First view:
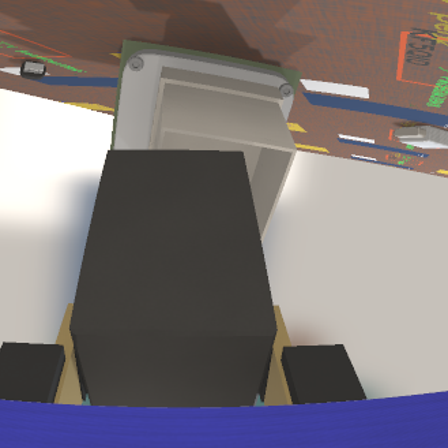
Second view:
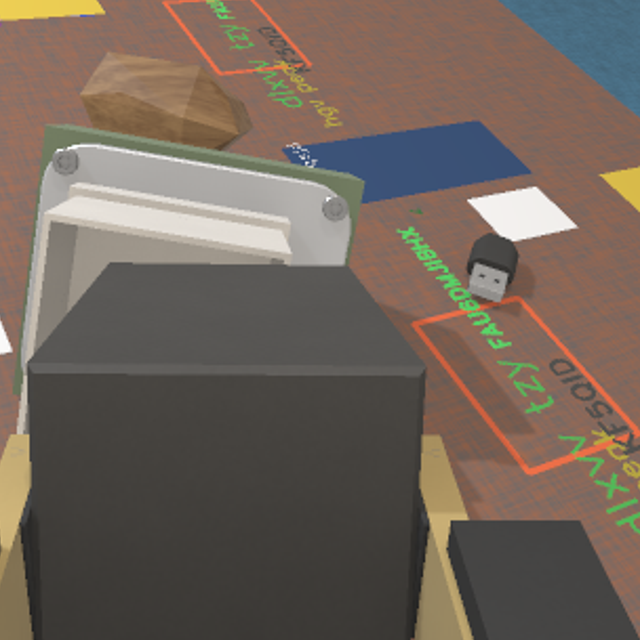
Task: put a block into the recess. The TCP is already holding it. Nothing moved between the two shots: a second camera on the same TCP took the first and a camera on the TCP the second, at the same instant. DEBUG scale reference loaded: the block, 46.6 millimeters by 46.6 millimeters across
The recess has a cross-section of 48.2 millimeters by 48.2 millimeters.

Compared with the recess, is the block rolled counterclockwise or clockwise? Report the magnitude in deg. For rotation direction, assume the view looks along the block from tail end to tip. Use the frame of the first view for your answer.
8.8 degrees counterclockwise
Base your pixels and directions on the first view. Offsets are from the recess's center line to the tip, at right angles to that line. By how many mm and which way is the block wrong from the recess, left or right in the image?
16.0 mm left
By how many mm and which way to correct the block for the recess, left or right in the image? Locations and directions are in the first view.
16.0 mm right
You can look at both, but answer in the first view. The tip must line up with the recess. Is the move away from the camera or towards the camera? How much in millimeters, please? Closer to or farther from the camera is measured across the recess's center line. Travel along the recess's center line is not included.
3.8 mm away
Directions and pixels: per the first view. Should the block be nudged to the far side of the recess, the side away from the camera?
Yes
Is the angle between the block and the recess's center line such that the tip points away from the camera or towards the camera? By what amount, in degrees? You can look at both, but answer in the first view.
0.0 degrees
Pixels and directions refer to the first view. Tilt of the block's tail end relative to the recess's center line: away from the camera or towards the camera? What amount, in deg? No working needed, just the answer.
0.0 degrees
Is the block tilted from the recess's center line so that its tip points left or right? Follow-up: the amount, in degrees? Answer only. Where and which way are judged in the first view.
0.0 degrees
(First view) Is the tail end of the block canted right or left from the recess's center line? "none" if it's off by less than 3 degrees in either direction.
none
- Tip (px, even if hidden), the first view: x=174, y=202
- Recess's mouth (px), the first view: x=216, y=194
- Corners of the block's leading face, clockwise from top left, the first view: x=110, y=150, x=239, y=152, x=229, y=247, x=118, y=246
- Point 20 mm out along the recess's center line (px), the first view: x=219, y=226
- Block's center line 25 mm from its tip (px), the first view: x=173, y=248
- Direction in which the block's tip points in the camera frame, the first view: [-0.03, -0.68, 0.74]
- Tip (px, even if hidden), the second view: x=228, y=377
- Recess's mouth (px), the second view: x=151, y=352
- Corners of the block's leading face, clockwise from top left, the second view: x=115, y=266, x=342, y=269, x=334, y=481, x=118, y=480
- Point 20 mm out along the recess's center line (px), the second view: x=142, y=378
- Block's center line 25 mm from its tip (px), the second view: x=227, y=415
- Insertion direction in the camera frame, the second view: [-0.05, -0.21, 0.98]
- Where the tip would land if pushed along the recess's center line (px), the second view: x=228, y=365
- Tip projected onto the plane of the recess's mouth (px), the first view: x=174, y=187
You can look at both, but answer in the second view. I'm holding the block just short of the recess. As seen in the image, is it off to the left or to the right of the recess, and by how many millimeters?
To the right, 16.1 mm
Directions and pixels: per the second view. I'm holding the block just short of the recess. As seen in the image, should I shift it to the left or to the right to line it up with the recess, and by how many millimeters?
To the left, 16.1 mm
